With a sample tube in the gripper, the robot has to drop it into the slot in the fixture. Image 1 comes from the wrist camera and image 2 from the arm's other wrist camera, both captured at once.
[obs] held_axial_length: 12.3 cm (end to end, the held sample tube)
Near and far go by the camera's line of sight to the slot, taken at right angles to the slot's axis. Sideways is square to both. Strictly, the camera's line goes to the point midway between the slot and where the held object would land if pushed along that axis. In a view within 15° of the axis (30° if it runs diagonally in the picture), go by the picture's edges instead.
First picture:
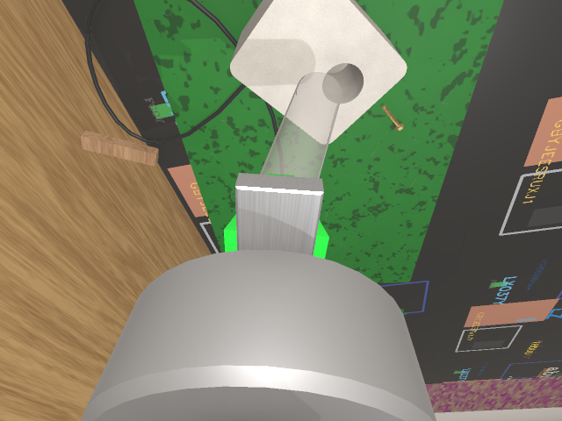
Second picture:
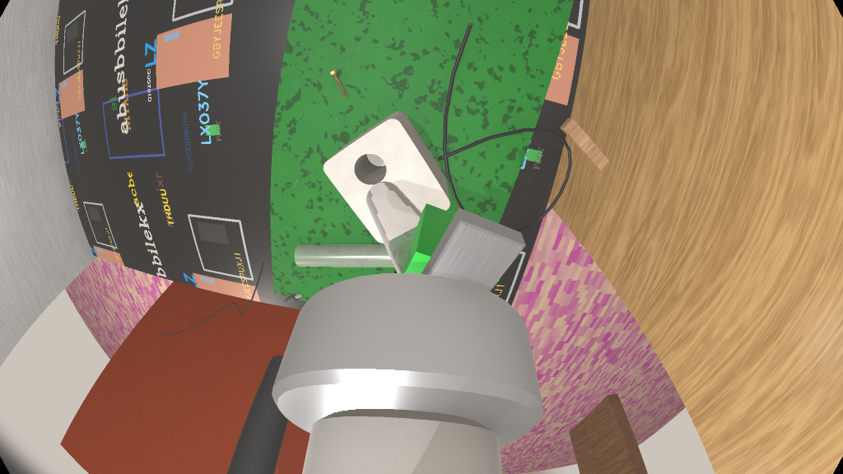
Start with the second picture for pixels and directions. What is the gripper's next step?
Tilt the sample tube's back end 13° left and 13° away from the camera, pivoting on its leading end. Move the sample tube 19.5 mm left and 5.4 mm towards the camera. Then guide it straight in.
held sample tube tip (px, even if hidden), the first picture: (319, 92)
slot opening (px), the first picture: (342, 84)
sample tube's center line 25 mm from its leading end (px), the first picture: (309, 119)
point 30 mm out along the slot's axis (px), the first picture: (349, 105)
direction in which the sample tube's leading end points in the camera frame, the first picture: [0.27, -0.79, 0.54]
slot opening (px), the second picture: (370, 169)
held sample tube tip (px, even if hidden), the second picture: (383, 198)
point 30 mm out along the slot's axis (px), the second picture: (363, 181)
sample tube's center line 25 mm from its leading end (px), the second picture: (390, 208)
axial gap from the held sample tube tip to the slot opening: 30.5 mm
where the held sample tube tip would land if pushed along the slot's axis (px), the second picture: (388, 184)
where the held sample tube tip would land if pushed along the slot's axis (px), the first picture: (315, 72)
